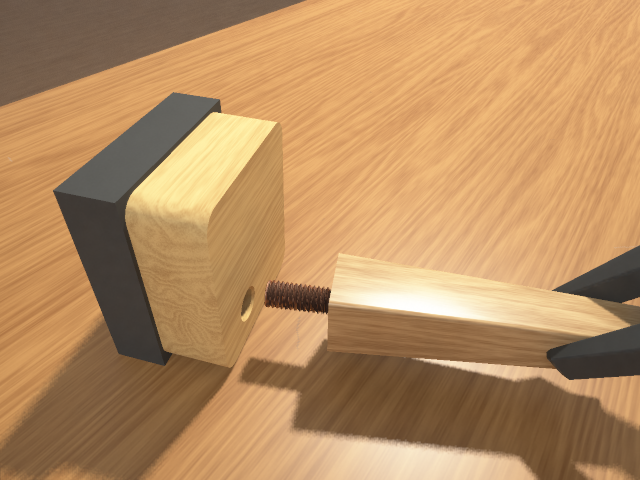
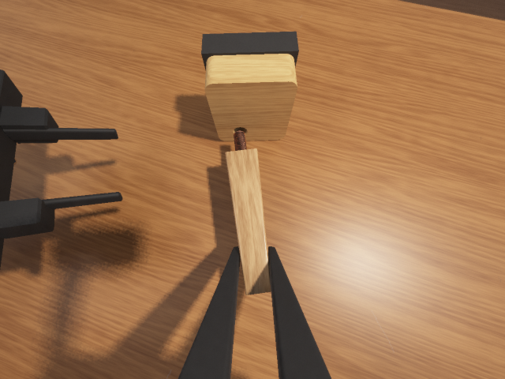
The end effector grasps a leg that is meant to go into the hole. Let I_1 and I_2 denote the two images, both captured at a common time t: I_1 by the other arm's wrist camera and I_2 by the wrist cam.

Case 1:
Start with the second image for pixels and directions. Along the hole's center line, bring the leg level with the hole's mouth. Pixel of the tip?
(239, 125)
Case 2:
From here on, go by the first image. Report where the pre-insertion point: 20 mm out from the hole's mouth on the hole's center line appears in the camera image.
(300, 315)
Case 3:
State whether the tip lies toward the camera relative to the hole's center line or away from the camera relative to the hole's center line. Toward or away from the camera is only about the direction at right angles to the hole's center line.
toward
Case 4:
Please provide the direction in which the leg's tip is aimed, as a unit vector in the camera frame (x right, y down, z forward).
[-0.99, -0.11, 0.11]
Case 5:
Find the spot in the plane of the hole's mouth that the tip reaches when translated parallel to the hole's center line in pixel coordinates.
(245, 288)
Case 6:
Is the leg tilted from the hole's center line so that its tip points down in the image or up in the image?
down
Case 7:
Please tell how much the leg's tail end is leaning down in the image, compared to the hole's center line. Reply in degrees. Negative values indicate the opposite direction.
-5.2
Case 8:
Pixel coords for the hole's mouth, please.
(248, 303)
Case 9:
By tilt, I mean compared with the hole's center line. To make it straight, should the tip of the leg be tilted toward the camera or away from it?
The tip should be tilted 2.6° away from the camera.
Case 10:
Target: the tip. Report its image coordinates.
(267, 293)
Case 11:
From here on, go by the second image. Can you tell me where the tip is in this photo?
(239, 133)
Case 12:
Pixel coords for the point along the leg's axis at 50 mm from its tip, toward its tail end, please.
(245, 188)
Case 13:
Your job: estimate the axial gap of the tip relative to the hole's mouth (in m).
0.0081 m
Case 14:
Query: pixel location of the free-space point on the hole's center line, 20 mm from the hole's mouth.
(240, 151)
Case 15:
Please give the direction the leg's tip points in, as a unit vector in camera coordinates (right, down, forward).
[-0.13, -0.94, 0.33]
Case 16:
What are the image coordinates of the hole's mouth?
(240, 131)
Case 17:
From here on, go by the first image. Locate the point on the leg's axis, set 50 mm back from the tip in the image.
(410, 311)
